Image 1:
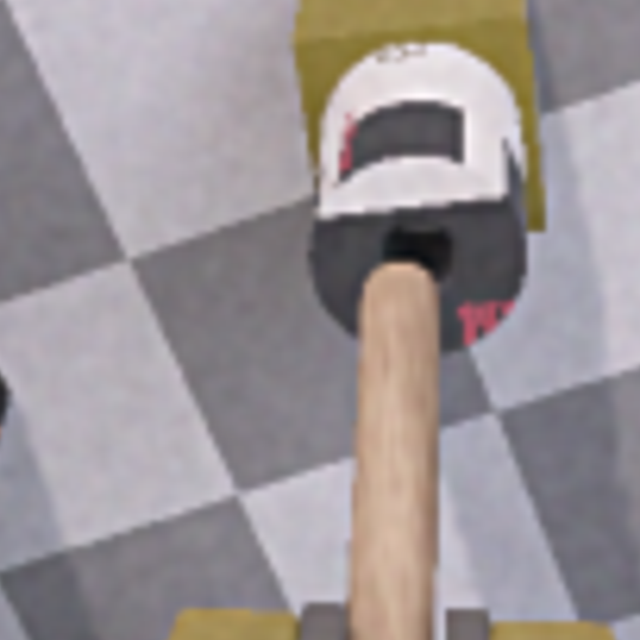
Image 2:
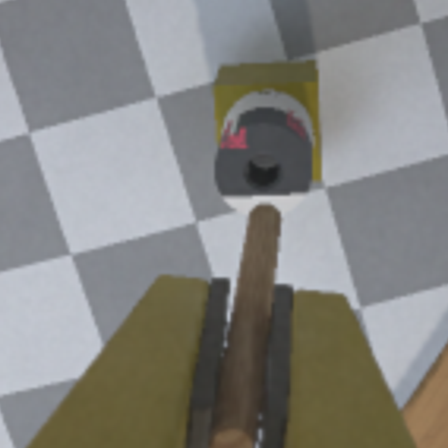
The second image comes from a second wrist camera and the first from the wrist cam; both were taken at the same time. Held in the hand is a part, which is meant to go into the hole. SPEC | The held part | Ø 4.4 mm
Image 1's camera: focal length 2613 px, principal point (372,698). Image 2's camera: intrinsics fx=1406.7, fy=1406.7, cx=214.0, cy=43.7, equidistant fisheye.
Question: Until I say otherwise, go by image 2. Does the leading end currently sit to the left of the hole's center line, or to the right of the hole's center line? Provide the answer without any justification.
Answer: right
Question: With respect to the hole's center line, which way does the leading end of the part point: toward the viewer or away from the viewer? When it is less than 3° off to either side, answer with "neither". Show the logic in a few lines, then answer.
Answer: Leading end at (265,218)
50 mm back along its center line: (243,371)
If it were straight, that would be at (246,380)
The difference has a component of 8.1 px toward the viewer
At about 9.07 px/mm, that's 8.1 / 9.07 = 0.9 mm
Its tail end leans asin(0.9 / 50) = 1° that way, so its leading end points away from the viewer
=> neither
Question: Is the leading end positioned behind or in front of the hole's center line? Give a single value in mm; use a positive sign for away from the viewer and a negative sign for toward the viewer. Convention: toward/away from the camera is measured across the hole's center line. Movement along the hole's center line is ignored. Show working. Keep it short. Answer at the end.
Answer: Image 2: leading end at (265,218), hole at (263,171)
Image 1: leading end at (400,293), hole at (418,259)
Let g be the gap along the axis, d the offset away from image 2's camera, and s the offset to the right in image 2
s ≈ 1.0 mm
In image 2 it looks 6.1 mm out along the axis: 0.29 g + 0.96 d - 0.01 s = 6.1
In image 1 it looks 2.0 mm out along the axis: 0.42 g - 0.91 d - 0.01 s = 2.0
Solving: g = 11.2 mm, d = 3.0 mm
=> 3.0
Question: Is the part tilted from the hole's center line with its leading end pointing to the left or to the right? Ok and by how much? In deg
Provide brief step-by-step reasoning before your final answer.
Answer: Leading end at (265,218)
50 mm back along its center line: (243,371)
If it were straight, that would be at (246,380)
The difference has a component of 4.4 px to the left
At about 10.14 px/mm, that's 4.4 / 10.14 = 0.4 mm
Its tail end leans asin(0.4 / 50) = 0° that way
=> 0°
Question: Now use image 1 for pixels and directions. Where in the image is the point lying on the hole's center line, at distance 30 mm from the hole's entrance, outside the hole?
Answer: (410,498)
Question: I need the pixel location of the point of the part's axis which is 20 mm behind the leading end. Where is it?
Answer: (395,466)
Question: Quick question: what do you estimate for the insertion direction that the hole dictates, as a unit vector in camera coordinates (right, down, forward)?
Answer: [0.03, -0.57, 0.82]
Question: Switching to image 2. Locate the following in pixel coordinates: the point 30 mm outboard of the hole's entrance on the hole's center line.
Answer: (253,244)
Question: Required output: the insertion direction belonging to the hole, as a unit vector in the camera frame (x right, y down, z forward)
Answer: [0.07, -0.20, 0.98]
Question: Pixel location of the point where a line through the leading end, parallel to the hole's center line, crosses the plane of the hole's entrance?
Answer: (268,192)
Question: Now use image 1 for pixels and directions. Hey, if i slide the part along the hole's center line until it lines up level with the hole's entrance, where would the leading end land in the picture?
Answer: (403,214)
